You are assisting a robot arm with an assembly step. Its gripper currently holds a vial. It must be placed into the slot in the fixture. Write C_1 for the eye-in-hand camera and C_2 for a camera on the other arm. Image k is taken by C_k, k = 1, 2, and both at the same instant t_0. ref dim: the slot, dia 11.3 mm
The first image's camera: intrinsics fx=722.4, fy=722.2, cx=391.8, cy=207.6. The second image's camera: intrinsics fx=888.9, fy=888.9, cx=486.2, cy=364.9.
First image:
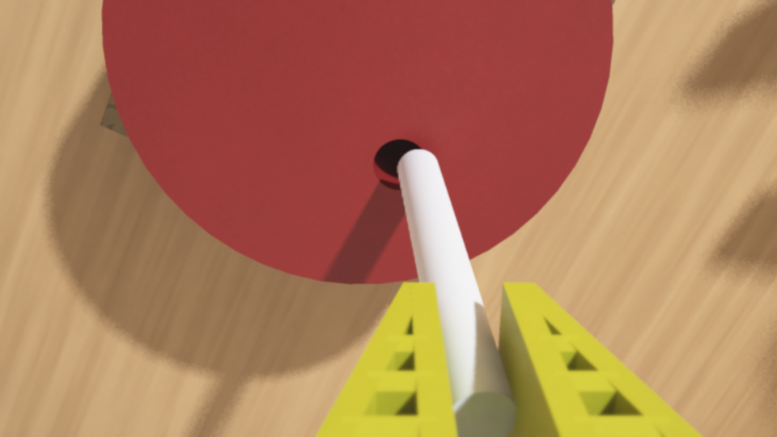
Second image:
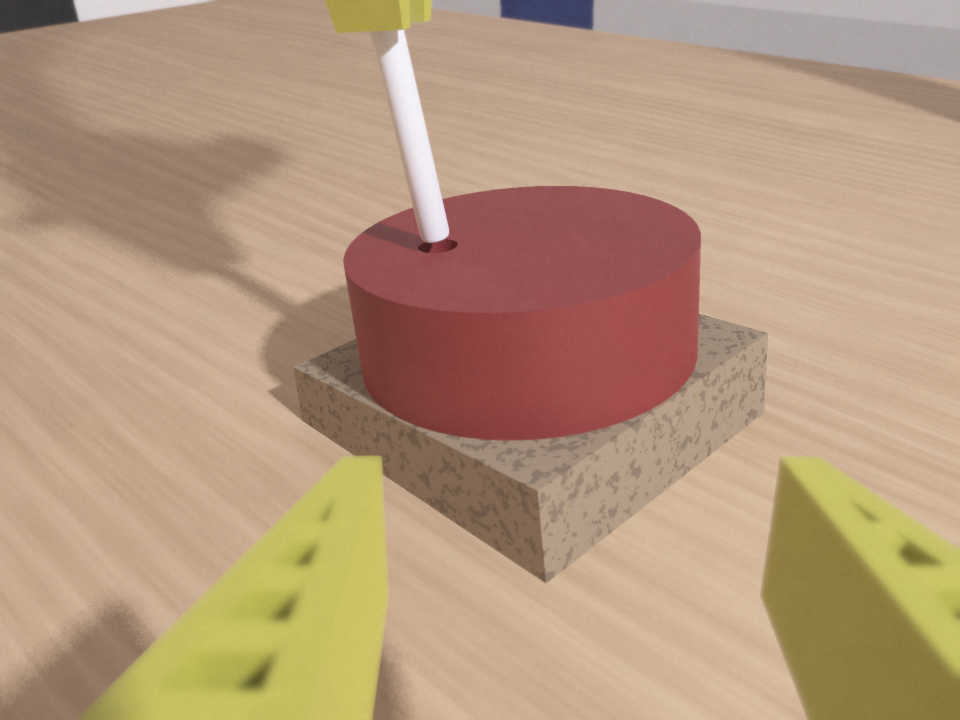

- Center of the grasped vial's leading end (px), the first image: (417, 166)
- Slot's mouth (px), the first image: (400, 165)
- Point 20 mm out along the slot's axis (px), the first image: (401, 201)
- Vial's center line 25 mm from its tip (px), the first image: (432, 226)
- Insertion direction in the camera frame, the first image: [0.00, -0.39, 0.92]
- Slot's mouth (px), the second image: (437, 246)
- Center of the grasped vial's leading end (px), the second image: (435, 236)
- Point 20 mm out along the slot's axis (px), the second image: (429, 176)
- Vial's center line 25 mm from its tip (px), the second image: (414, 149)
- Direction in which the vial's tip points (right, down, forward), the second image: [0.19, 0.85, 0.50]
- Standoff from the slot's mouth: 4.0 mm
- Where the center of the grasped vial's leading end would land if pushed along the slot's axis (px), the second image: (437, 250)
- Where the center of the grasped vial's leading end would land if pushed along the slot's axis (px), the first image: (416, 159)
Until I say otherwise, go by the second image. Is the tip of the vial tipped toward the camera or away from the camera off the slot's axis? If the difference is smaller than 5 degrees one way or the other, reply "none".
none
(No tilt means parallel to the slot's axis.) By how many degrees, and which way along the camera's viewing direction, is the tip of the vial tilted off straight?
2° away from the camera
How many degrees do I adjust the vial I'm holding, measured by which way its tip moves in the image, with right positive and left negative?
-6°
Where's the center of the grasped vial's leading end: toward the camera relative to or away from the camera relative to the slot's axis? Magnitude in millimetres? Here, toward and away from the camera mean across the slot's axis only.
3.6 mm toward
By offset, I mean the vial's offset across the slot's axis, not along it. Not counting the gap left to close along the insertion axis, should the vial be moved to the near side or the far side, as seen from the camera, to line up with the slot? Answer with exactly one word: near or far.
far
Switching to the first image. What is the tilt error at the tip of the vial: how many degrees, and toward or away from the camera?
5° toward the camera
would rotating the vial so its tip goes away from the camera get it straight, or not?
yes
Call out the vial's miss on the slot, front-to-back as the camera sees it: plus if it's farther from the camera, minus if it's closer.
-0.9 mm
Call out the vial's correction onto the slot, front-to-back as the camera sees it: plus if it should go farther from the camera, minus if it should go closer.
+0.9 mm
